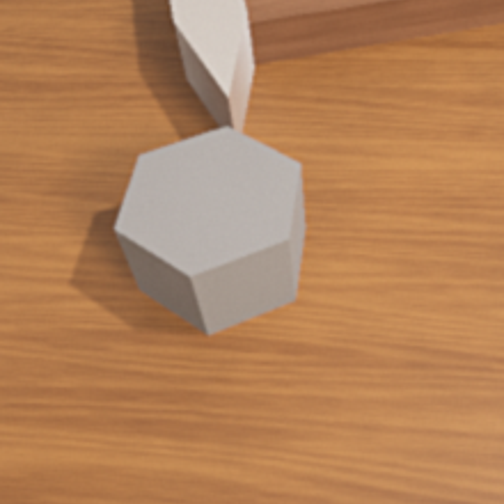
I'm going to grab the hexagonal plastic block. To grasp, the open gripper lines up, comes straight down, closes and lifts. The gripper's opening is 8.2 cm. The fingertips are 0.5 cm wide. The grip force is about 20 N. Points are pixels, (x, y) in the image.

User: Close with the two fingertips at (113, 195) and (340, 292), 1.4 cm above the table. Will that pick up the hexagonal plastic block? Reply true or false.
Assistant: true
